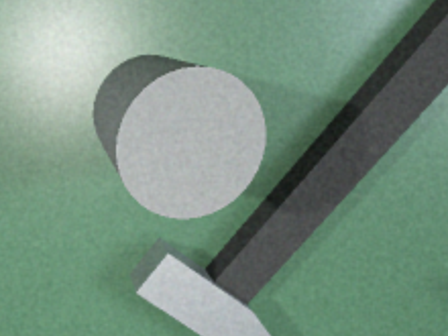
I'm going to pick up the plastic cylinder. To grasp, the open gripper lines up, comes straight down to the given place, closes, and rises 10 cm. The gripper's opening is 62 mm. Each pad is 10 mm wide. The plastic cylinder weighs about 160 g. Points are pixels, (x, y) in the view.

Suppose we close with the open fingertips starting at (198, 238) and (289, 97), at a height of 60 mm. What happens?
The fingers miss it, and close on air.
